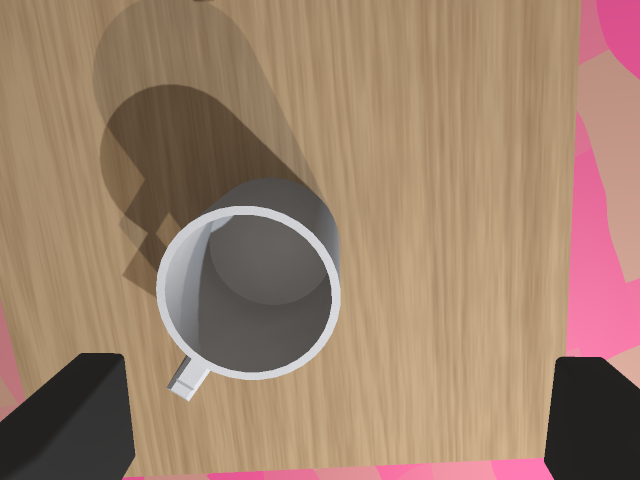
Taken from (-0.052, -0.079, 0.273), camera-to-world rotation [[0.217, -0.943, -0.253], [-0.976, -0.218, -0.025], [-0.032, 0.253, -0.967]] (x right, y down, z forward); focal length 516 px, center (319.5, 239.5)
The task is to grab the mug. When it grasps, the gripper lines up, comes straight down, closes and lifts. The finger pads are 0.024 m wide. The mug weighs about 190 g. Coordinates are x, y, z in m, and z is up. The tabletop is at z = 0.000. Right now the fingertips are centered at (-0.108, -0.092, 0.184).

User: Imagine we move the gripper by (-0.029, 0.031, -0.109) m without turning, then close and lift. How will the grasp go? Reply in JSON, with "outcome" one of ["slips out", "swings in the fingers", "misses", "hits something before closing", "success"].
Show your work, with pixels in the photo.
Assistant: Open fingertips: (149, 302) and (346, 303)
Their height above the table: 0.075 m
Way in: clear.
The fingers overlap it by 0.005 m from their tips.
Width at the pads: 0.073 m
Once gripped, the pads press on it head-on.
Weight: about 190 g
Center of mass: (256, 272), 0.004 m horizontally from the middle of where it's gripped
The pads can hold that.
Answer: {"outcome": "success"}

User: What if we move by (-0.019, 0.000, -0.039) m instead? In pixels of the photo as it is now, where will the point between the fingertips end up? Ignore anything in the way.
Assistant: (321, 388)

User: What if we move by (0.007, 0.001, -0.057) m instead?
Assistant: (338, 281)

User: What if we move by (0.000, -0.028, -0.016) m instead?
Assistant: (455, 395)

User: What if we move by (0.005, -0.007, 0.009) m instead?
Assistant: (384, 424)

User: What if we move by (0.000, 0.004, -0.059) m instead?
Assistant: (324, 296)

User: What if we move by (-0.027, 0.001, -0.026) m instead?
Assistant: (309, 442)

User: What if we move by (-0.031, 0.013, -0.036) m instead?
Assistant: (266, 421)

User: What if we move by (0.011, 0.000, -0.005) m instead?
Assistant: (349, 349)
